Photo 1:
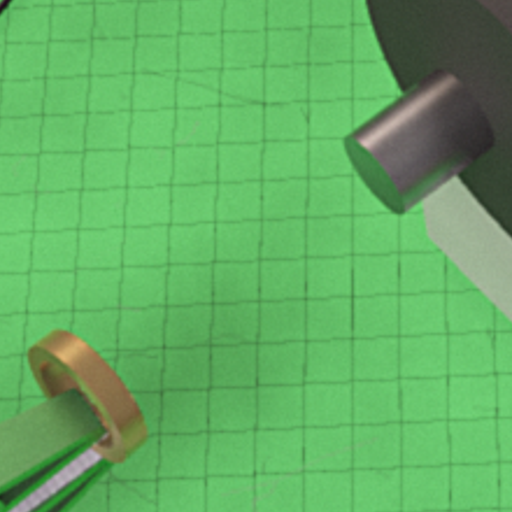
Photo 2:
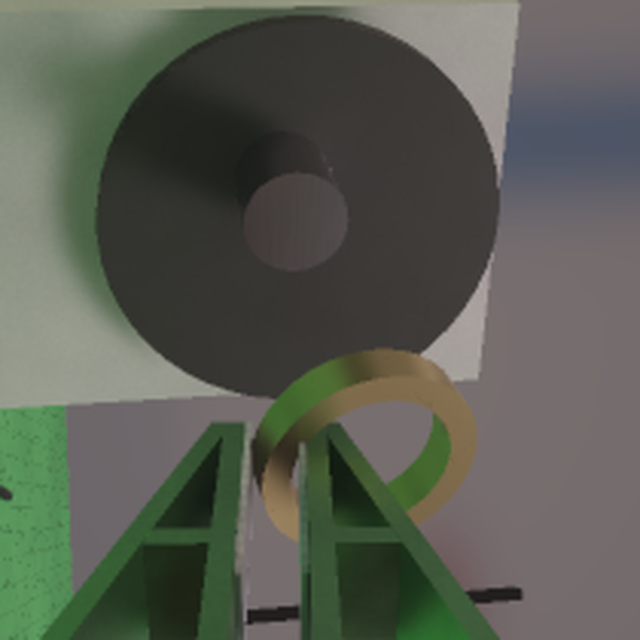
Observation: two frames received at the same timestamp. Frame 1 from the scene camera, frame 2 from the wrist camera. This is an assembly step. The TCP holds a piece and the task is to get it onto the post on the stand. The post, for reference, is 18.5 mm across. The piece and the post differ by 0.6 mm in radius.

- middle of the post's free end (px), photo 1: [373, 176]
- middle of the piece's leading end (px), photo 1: [99, 386]
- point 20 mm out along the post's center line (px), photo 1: [290, 237]
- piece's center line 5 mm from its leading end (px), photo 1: [78, 403]
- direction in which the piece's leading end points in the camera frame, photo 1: [0.68, -0.58, 0.45]
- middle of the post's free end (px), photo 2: [296, 222]
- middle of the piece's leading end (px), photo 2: [356, 437]
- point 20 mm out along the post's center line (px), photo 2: [311, 272]
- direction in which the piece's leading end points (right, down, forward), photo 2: [-0.29, -0.56, 0.77]
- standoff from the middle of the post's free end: 64.8 mm
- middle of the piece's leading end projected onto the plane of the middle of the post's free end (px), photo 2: [291, 226]
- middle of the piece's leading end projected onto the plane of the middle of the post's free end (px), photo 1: [376, 180]

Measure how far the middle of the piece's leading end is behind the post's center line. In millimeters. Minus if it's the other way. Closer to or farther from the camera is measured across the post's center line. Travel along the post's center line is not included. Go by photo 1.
0.4

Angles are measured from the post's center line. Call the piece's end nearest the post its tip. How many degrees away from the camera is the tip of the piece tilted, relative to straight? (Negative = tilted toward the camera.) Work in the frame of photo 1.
11°

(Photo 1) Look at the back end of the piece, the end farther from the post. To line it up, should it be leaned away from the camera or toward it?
Away

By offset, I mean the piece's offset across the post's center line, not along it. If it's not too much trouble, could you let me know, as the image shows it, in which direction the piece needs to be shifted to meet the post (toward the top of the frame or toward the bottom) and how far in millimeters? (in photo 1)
Toward the top of the frame, 0.9 mm

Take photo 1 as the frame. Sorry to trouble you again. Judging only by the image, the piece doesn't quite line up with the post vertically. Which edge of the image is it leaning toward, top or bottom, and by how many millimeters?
Bottom, 0.9 mm
